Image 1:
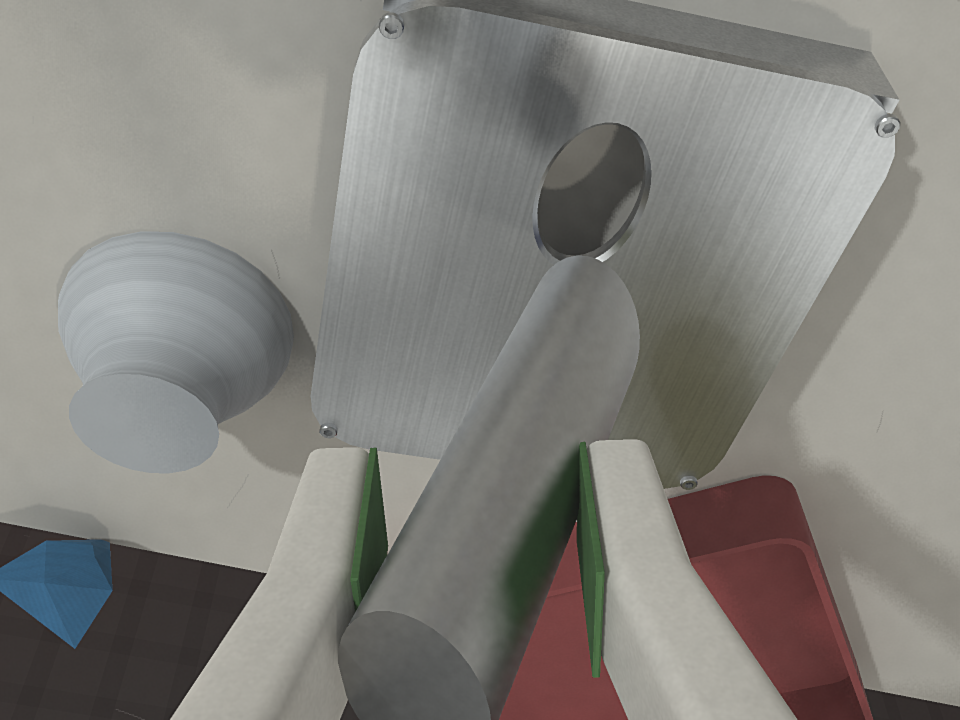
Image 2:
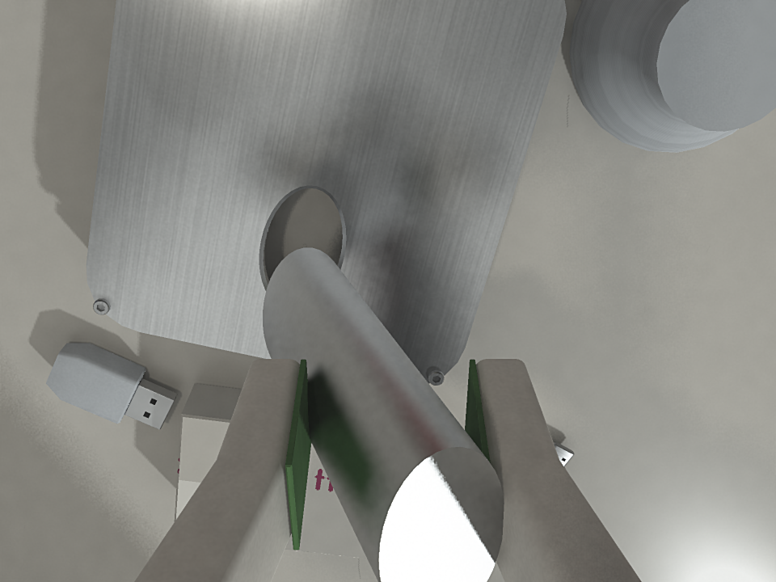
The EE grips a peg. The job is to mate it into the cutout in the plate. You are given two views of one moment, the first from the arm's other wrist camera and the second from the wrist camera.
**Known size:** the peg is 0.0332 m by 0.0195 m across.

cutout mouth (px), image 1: (590, 200)
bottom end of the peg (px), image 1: (582, 337)
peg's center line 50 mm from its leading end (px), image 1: (480, 557)
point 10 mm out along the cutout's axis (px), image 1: (594, 230)
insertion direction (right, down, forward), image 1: [0.01, -0.69, 0.72]
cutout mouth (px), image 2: (302, 250)
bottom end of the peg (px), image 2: (306, 317)
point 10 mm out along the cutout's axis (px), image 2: (299, 263)
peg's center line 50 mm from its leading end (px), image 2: (387, 450)
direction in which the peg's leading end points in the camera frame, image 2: [-0.35, -0.41, 0.84]
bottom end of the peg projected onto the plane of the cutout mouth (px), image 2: (319, 253)
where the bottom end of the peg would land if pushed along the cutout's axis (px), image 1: (569, 197)
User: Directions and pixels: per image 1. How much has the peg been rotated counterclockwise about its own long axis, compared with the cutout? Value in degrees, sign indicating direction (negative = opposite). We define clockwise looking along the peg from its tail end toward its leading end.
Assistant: 14
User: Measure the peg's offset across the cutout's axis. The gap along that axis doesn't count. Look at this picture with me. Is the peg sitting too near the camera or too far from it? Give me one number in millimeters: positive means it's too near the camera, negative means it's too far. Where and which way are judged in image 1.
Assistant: +2 mm
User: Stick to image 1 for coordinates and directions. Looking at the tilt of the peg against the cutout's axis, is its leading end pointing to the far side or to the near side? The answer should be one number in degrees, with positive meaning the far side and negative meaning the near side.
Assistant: 7
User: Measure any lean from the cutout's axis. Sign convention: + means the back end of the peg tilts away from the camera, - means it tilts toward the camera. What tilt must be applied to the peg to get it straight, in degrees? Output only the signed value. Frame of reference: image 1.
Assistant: +7
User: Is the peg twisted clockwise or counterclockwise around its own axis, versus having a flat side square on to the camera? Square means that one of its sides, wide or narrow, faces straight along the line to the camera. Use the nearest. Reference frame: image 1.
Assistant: counterclockwise
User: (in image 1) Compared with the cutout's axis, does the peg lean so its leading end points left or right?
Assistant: right
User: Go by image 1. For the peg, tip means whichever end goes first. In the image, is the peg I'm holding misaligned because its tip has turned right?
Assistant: Yes
